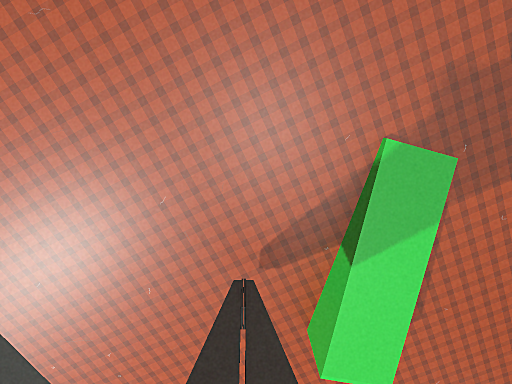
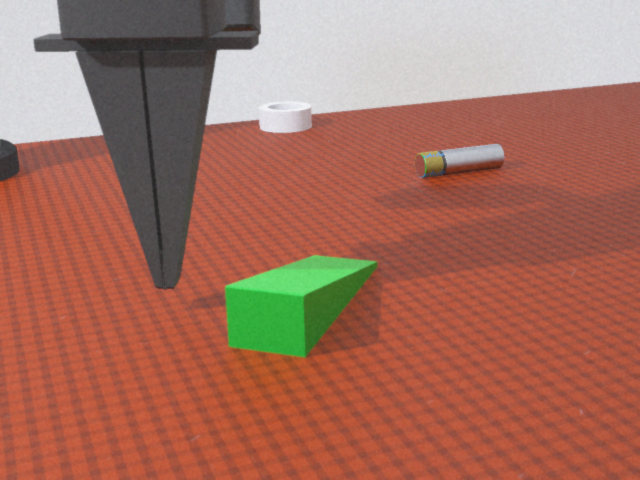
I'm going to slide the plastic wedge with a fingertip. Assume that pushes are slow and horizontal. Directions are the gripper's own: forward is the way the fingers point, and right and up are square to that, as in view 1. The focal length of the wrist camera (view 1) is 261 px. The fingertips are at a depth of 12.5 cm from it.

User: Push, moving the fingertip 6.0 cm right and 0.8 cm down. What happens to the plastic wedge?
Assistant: It slides, and turns counterclockwise by about 15° (seen from above).
